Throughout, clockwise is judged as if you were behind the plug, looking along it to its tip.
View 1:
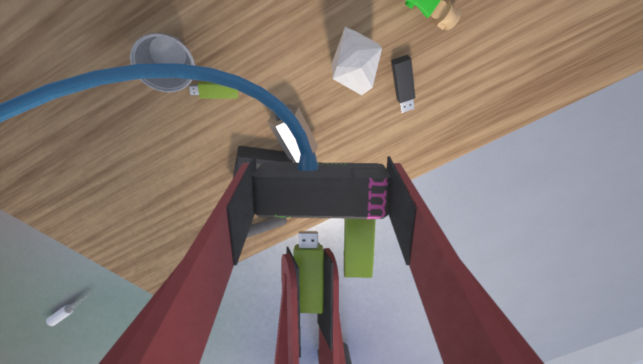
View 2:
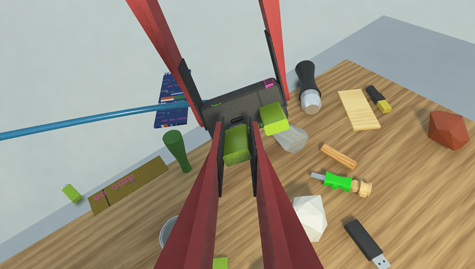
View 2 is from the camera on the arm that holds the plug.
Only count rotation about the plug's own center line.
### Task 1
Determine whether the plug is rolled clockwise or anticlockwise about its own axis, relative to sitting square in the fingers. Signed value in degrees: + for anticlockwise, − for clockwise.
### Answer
19.6

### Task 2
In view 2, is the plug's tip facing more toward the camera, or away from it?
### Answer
away
